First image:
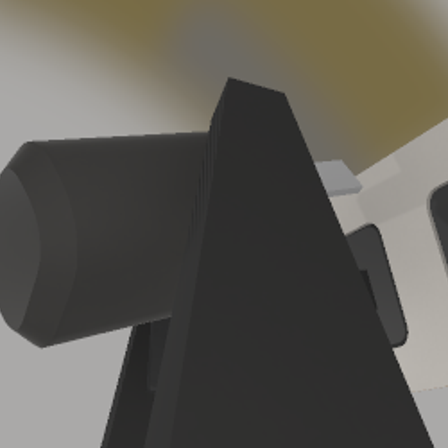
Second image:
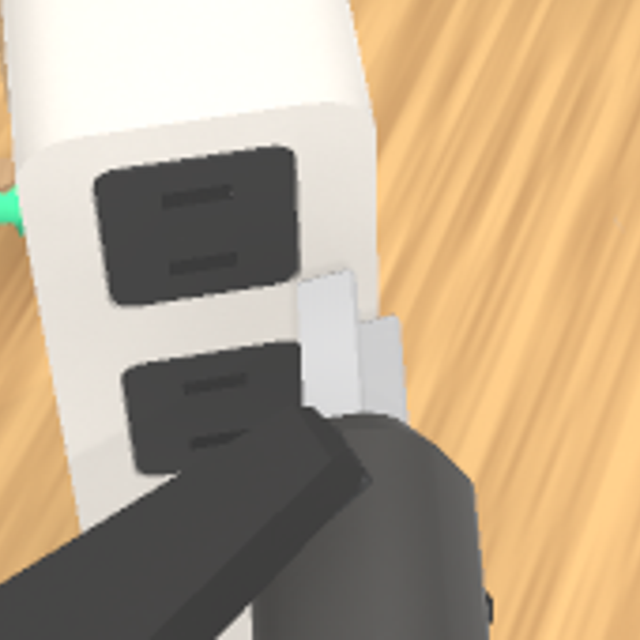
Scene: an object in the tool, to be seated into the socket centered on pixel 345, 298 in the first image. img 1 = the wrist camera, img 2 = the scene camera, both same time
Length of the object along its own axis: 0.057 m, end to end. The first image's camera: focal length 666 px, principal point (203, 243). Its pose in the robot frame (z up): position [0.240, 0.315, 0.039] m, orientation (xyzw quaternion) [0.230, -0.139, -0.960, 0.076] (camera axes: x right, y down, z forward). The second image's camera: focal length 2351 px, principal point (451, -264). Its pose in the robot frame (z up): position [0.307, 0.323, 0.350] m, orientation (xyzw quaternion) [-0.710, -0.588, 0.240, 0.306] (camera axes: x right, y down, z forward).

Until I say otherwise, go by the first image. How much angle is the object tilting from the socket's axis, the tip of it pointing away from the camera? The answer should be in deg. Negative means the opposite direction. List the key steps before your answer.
If it were straight, the object would be seen about 51° from end-on
It's seen about 44° from end-on
Its rear end leans 51 - 44 = 7° closer to the camera, so its tip points farther from the camera
=> 7

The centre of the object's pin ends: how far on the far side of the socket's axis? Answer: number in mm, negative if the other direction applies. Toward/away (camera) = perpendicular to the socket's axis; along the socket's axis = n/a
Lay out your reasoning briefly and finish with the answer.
The first image: tip at (332, 202), socket at (345, 298)
The second image: tip at (349, 299), socket at (200, 230)
Let g be the gap along the axis, d the offset away from the first image's camera, and s the offset downward in the first image
s ≈ -17.0 mm
In the first image it looks -0.7 mm out along the axis: 0.78 g + 0.63 d + 0.06 s = -0.7
In the second image it looks 9.9 mm out along the axis: 0.83 g - 0.54 d - 0.14 s = 9.9
Solving: g = 5.2 mm, d = -5.9 mm
=> -5.9

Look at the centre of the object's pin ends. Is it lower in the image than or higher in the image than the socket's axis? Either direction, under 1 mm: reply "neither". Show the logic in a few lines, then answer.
Tip at (332, 202), socket at (345, 298)
Gap along the axis ≈ 5.2 mm
Pushed straight in, it lands at (356, 201)
Its miss has a component of 95.2 px up in the image
Scale that way ≈ 5.61 px/mm
Offset = 95.2 / 5.61 = 17.0 mm
=> higher

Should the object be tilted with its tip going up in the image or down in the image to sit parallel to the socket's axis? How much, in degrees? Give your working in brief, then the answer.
Tip at (332, 202)
50 mm back along its center line: (61, 244)
If it were straight, that would be at (42, 222)
The difference has a component of 27.4 px down in the image
At about 7.54 px/mm, that's 27.4 / 7.54 = 3.6 mm
Its rear end leans asin(3.6 / 50) = 4° that way, so its tip points up in the image
=> 4 degrees down

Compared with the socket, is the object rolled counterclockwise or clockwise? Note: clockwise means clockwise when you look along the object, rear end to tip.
counterclockwise
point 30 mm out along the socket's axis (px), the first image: (199, 320)
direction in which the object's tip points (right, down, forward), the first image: [0.81, -0.14, 0.57]
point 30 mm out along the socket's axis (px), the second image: (236, 485)
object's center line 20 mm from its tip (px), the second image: (361, 475)
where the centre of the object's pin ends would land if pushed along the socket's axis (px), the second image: (341, 259)
